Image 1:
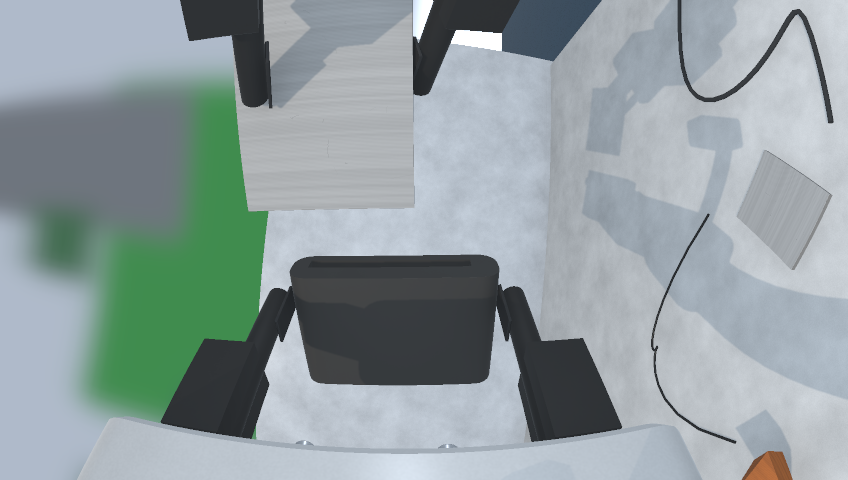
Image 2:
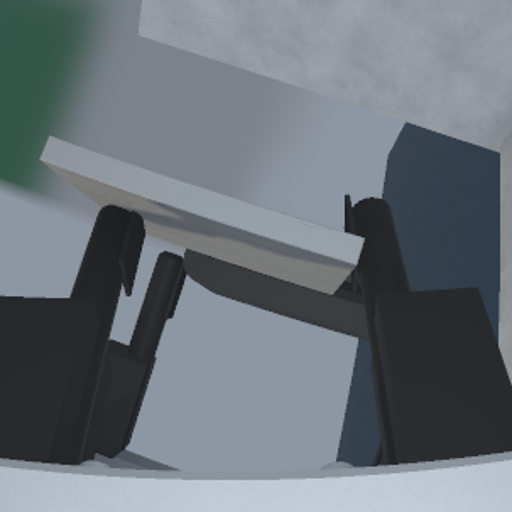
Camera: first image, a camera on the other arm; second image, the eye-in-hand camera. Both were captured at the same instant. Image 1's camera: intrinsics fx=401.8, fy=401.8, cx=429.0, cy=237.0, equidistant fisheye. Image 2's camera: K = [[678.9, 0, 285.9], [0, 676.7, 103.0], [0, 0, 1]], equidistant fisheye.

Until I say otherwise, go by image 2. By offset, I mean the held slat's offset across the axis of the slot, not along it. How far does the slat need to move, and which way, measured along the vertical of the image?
4.9 mm toward the bottom

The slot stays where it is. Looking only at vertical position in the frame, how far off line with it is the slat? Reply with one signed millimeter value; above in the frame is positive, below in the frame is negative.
+4.9 mm

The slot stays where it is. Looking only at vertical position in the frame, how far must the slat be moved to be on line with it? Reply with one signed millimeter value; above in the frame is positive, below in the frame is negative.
-4.9 mm

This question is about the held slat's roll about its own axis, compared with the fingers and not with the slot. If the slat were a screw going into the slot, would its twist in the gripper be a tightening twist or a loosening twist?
It would be a tightening twist of 20 degrees.

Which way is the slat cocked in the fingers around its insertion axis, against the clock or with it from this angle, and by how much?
With the clock, 20°

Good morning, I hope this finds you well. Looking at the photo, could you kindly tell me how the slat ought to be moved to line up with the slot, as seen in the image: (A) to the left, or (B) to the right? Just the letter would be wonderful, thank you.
B

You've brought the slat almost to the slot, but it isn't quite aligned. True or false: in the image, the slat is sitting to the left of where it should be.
True
